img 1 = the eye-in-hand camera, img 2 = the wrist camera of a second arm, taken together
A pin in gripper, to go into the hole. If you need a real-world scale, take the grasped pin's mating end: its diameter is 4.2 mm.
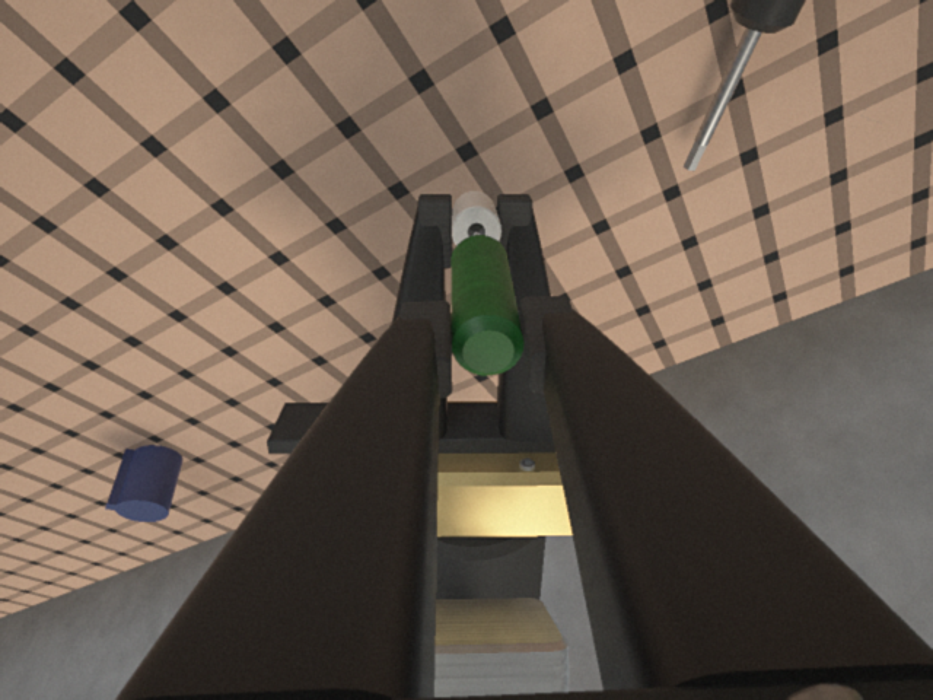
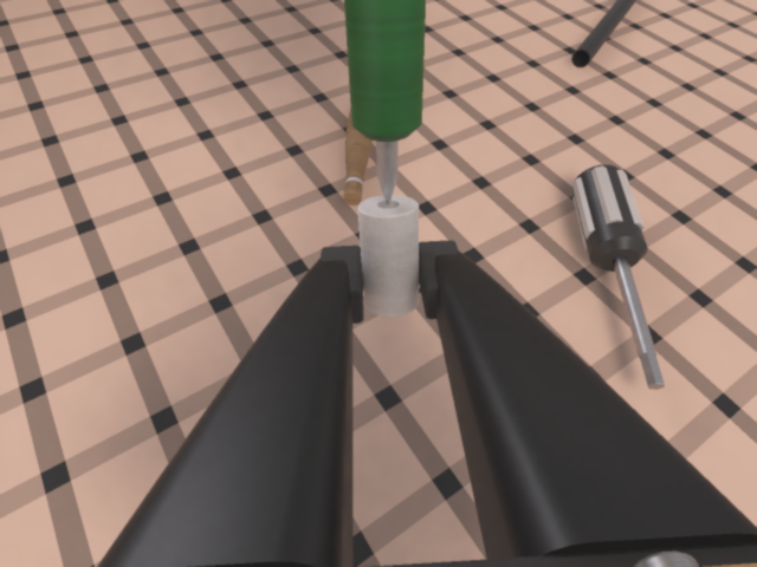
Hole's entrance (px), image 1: [476, 231]
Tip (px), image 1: [476, 232]
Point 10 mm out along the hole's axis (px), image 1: [477, 241]
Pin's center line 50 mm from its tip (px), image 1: [486, 335]
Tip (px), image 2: [388, 203]
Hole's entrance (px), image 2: [388, 204]
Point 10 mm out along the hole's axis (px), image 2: [386, 156]
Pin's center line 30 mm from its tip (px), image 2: [385, 47]
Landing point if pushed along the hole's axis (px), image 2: [388, 204]
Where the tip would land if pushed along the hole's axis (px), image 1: [476, 232]
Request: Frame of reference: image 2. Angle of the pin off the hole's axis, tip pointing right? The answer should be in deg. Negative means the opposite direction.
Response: -1
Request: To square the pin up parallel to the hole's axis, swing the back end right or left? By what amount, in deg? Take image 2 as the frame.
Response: Left, 1 degree
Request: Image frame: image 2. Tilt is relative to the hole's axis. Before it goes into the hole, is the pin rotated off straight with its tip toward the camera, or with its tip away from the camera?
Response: It's rotated with its tip away from the camera.
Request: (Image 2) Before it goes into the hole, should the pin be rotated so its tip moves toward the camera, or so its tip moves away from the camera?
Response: It should be rotated so its tip moves toward the camera.
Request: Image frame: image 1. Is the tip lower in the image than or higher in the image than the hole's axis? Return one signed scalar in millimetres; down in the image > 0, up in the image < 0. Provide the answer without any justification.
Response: +0.2
